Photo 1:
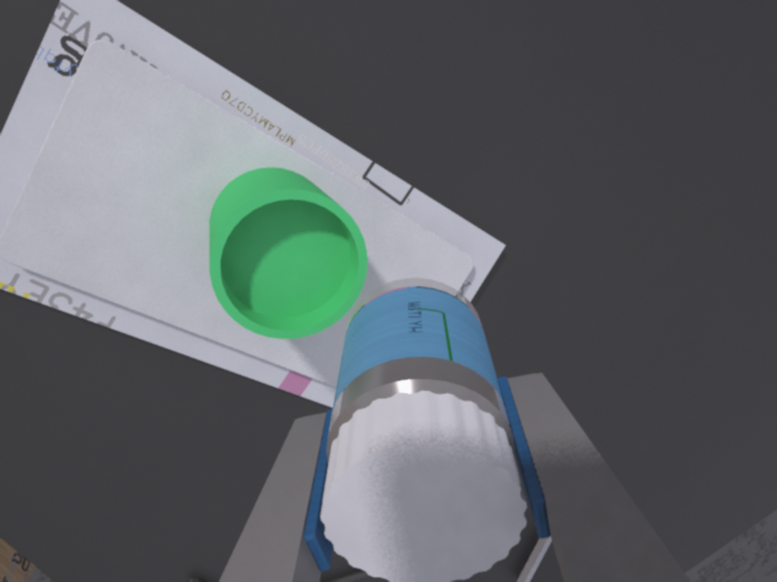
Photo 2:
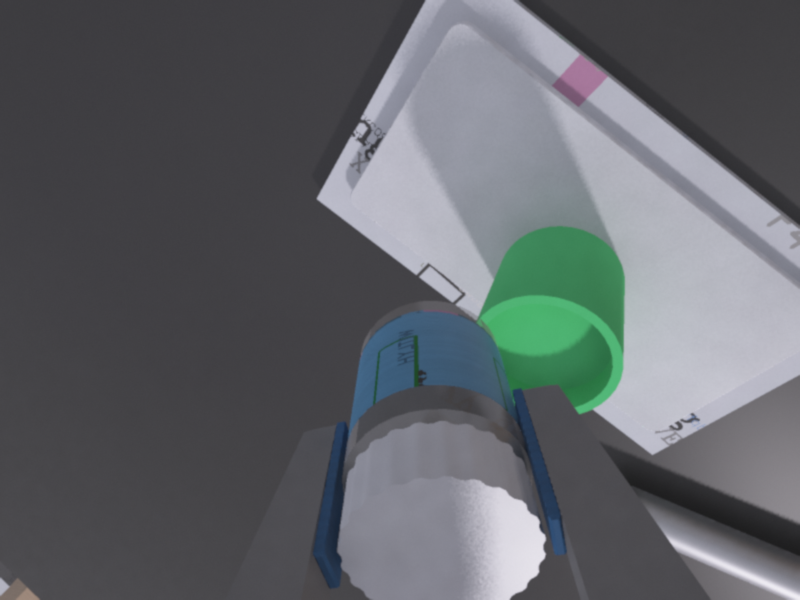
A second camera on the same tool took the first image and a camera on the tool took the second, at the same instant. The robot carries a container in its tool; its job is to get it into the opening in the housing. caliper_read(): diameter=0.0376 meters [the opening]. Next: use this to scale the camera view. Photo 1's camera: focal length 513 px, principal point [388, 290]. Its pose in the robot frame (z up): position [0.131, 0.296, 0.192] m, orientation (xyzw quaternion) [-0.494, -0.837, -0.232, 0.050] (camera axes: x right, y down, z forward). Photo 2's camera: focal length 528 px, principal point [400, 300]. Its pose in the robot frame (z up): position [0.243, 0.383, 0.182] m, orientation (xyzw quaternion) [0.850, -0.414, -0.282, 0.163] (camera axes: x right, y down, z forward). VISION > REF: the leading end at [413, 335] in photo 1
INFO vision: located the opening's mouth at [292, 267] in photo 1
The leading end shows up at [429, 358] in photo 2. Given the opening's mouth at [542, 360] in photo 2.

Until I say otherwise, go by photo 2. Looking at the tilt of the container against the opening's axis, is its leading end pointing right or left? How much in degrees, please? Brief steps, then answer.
Leading end at [429, 358]
50 mm back along its center line: [439, 524]
If it were straight, that would be at [343, 528]
The difference has a component of 89.8 px right
At about 5.91 px/mm, that's 89.8 / 5.91 = 15.2 mm
Its back end leans asin(15.2 / 50) = 18° that way, so its leading end points left
So: 18 degrees left

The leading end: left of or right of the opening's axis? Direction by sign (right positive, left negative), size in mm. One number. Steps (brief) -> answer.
Leading end at [429, 358], opening at [542, 360]
Gap along the axis ≈ 25.2 mm
Pushed straight in, it lands at [455, 305]
Its miss has a component of 99.6 px left
Scale that way ≈ 3.55 px/mm
Offset = 99.6 / 3.55 = 28.1 mm
So: -28.1

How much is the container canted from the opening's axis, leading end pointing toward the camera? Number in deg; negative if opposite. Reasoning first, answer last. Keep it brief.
If it were straight, the container would be seen about 42° from end-on
It's seen about 33° from end-on
Its back end leans 42 - 33 = 9° toward the camera, so its leading end points away from the camera
So: -9

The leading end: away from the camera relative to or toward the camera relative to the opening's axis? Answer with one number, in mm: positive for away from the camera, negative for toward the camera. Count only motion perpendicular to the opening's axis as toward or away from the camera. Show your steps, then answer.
Photo 2: leading end at [429, 358], opening at [542, 360]
Photo 1: leading end at [413, 335], opening at [292, 267]
Let g be the gap along the axis, d the offset away from photo 2's camera, and s the offset to the right in photo 2
s ≈ -28.0 mm
In photo 2 it looks 5.9 mm out along the axis: 0.61 g + 0.78 d + 0.11 s = 5.9
In photo 1 it looks 28.4 mm out along the axis: 0.33 g - 0.81 d - 0.48 s = 28.4
Solving: g = 25.2 mm, d = -8.2 mm
So: -8.2
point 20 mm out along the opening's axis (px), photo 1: [304, 292]
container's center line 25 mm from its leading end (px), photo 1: [417, 397]
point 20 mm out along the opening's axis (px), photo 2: [531, 406]
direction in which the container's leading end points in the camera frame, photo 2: [0.02, -0.45, 0.89]
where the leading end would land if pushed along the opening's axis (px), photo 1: [383, 300]
